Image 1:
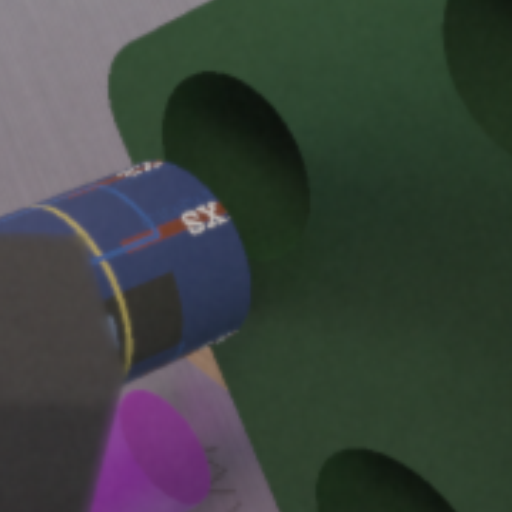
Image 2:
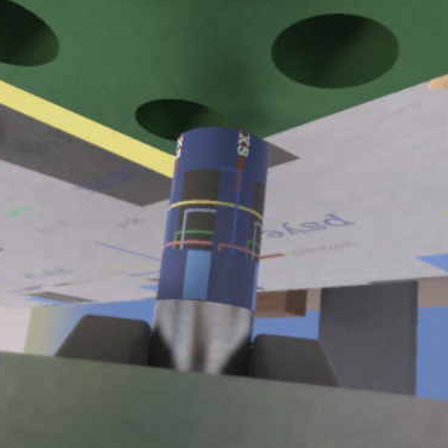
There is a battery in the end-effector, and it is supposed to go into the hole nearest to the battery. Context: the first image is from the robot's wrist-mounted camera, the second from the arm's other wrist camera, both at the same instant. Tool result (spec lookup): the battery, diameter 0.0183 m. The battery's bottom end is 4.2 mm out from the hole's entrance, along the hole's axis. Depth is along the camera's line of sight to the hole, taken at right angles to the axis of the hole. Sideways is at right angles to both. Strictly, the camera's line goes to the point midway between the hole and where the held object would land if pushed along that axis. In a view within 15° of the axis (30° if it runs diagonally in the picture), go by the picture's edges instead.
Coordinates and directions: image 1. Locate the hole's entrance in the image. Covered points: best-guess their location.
(231, 165)

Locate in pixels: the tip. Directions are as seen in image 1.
(182, 249)

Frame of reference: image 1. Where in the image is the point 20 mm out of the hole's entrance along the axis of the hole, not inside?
(65, 230)

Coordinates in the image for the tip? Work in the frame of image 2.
(223, 146)

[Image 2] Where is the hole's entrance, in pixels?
(181, 122)

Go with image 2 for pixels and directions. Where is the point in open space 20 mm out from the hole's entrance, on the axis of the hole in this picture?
(168, 218)

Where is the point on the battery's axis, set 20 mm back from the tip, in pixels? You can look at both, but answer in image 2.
(212, 243)

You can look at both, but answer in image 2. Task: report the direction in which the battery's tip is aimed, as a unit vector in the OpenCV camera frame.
[0.11, -0.97, 0.24]

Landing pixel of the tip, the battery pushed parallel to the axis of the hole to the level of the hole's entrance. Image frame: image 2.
(225, 127)

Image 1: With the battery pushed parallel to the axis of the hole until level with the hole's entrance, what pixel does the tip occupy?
(214, 235)
